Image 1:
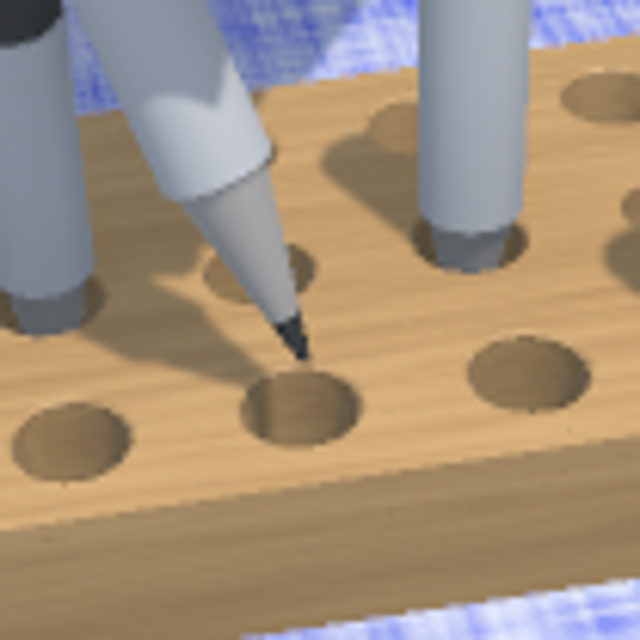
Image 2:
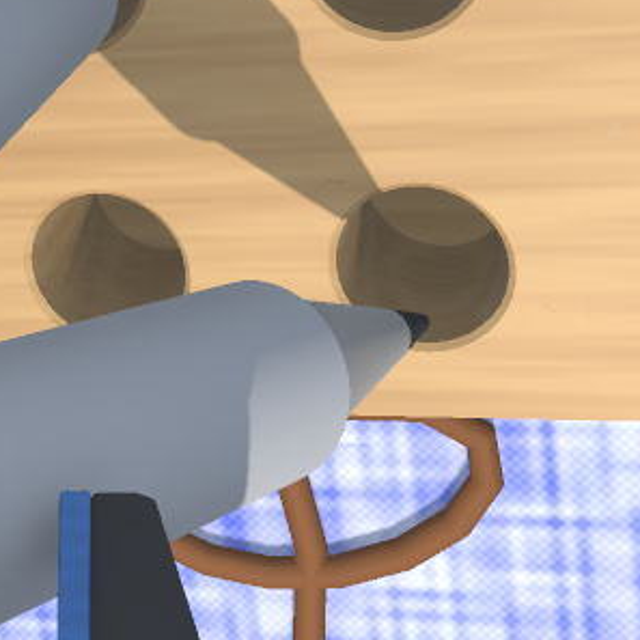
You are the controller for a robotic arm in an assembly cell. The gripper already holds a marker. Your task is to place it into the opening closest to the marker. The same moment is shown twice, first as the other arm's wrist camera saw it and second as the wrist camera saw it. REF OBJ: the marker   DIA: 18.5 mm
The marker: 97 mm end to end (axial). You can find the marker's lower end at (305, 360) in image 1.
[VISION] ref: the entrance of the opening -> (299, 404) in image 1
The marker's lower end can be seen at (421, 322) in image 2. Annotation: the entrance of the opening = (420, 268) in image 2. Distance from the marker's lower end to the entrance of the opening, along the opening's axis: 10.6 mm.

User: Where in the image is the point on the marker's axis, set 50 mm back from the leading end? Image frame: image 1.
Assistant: (181, 92)

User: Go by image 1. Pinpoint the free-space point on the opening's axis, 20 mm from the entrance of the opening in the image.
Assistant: (295, 311)

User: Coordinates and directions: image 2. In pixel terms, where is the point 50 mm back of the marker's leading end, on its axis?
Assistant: (177, 411)

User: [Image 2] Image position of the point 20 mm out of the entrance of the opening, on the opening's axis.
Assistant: (402, 350)

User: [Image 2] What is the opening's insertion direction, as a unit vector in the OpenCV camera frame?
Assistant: [0.29, -0.28, 0.92]

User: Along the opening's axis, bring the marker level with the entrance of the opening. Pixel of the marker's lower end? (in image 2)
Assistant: (430, 280)

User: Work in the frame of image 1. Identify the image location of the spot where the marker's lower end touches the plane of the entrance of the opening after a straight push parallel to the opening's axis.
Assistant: (307, 409)

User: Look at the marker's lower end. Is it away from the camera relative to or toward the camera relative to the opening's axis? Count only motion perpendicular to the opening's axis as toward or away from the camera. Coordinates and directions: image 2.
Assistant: away

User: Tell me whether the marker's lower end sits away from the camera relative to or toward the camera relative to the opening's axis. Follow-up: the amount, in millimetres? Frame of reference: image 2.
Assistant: away, 1.2 mm

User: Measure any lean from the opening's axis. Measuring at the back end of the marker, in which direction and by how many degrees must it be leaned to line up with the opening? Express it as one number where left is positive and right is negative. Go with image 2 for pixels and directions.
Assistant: -21.6°

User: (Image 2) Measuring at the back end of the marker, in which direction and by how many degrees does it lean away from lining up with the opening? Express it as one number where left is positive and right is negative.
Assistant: +21.6°

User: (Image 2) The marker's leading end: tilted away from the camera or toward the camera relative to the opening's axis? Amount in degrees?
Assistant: away, 12.7°

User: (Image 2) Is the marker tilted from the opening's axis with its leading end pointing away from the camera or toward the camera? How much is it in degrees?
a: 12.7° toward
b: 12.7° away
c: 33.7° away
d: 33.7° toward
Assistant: b

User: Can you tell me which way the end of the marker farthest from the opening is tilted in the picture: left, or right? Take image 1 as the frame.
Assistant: Left

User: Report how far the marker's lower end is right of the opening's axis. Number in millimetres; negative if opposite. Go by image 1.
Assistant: 1.2

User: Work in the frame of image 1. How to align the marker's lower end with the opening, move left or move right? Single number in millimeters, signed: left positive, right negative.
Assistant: 1.2
